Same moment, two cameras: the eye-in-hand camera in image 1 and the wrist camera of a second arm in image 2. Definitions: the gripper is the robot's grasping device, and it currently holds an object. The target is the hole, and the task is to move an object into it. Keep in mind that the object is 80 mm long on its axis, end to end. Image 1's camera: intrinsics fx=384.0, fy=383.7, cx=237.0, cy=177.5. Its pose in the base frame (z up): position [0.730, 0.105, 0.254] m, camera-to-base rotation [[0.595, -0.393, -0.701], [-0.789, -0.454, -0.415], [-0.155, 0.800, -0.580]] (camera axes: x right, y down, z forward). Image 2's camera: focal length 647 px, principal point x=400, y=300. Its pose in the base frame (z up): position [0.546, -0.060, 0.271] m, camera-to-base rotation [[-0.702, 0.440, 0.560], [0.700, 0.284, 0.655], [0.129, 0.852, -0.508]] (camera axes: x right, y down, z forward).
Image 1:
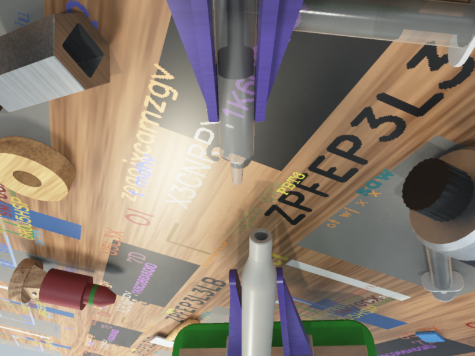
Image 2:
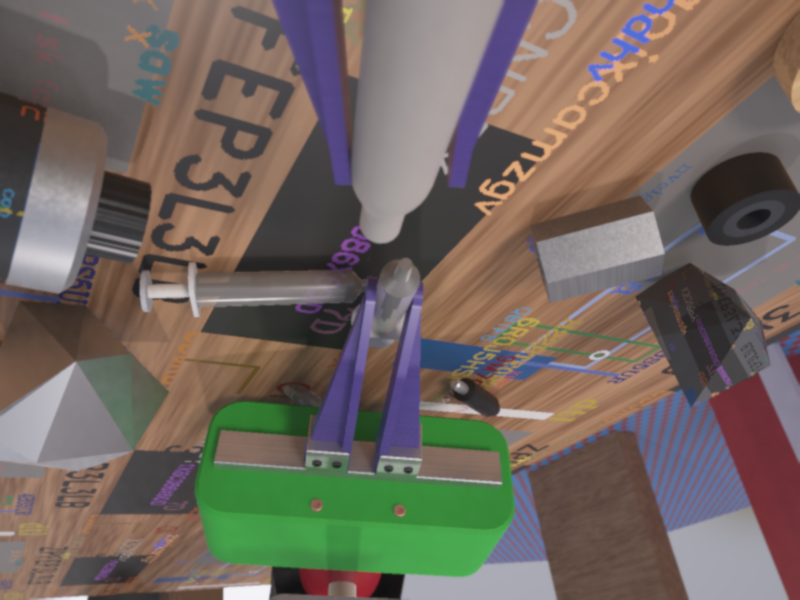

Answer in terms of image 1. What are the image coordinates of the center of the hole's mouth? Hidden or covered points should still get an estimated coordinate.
x=261, y=235
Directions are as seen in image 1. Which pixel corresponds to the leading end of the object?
x=237, y=181
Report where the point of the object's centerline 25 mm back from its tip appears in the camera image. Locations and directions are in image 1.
x=236, y=118
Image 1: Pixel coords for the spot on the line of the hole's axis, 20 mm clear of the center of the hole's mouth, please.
x=262, y=196
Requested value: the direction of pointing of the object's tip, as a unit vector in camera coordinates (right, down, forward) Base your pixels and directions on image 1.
[0.01, 0.79, 0.61]
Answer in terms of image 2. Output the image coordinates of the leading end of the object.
x=405, y=264
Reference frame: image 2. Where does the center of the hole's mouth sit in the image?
x=380, y=224
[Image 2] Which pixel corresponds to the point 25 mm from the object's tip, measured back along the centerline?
x=395, y=290
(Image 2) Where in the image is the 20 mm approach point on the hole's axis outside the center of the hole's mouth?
x=373, y=254
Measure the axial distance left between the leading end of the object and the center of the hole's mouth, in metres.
0.026
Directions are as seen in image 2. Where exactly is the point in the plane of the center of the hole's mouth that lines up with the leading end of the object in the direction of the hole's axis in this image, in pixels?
x=420, y=226
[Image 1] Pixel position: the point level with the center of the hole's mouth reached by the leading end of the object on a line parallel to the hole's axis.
x=237, y=234
